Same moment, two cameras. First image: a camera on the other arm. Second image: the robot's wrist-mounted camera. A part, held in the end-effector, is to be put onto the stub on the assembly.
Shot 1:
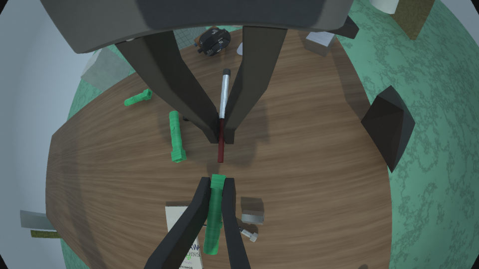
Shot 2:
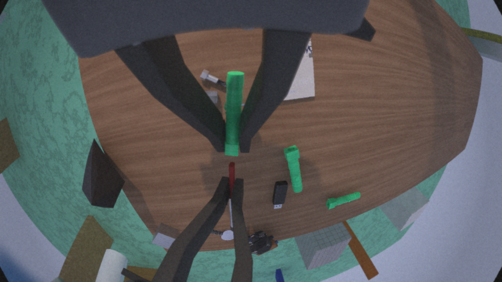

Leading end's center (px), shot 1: (220, 176)
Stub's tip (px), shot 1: (220, 162)
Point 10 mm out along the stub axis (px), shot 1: (219, 173)
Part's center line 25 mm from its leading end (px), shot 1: (216, 203)
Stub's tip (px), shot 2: (231, 164)
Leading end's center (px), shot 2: (232, 150)
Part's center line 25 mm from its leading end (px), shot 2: (233, 127)
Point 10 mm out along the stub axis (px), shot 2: (231, 154)
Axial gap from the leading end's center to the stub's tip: 12.5 mm
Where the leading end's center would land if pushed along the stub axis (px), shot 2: (232, 161)
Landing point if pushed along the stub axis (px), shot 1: (221, 162)
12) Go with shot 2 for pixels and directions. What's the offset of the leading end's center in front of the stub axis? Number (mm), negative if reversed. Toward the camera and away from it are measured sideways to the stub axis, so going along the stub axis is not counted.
-4.3
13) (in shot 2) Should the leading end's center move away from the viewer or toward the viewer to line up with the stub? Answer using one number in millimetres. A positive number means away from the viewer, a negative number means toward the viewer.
-4.3
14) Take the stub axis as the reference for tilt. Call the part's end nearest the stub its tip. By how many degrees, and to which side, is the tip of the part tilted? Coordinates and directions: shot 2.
2° to the left
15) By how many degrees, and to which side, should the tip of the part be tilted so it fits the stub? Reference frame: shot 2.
2° to the right
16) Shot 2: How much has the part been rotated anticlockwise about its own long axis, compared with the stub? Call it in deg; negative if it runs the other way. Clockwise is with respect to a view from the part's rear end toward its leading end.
5
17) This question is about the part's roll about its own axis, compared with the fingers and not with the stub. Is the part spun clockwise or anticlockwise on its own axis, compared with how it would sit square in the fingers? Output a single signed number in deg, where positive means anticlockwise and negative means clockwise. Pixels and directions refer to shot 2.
0
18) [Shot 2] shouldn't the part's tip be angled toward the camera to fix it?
yes
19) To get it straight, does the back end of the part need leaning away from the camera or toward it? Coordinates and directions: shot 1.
Away from the camera
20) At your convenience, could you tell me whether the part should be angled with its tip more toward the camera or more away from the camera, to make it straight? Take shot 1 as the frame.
Toward
